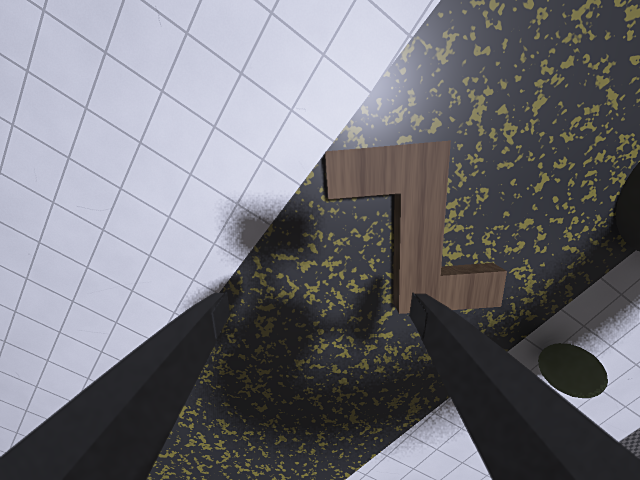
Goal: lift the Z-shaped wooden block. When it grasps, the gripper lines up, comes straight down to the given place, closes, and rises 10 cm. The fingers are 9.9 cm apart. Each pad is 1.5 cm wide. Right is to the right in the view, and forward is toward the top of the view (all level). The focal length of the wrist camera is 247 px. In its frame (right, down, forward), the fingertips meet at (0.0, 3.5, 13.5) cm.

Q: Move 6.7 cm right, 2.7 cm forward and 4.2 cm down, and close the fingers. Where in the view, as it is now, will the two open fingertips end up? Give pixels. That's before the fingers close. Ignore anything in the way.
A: (345, 234) and (492, 234)

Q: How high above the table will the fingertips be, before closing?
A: 1.0 cm

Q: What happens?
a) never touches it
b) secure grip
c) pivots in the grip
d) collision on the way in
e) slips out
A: b
